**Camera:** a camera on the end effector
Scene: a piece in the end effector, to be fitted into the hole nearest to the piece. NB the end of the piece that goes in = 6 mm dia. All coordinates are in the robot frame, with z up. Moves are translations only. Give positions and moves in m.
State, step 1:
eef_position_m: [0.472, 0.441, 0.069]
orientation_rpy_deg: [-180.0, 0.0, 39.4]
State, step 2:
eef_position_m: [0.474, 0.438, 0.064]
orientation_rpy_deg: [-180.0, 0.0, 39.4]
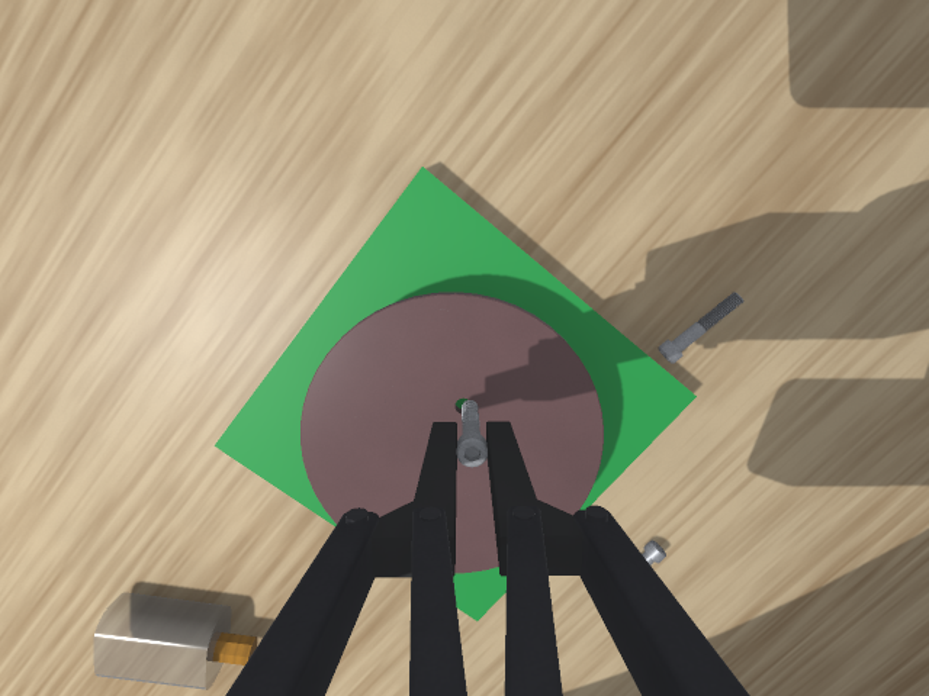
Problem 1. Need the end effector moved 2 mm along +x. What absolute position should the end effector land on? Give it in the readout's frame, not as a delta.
[0.476, 0.438, 0.064]

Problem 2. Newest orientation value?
[-180.0, 0.0, 39.4]
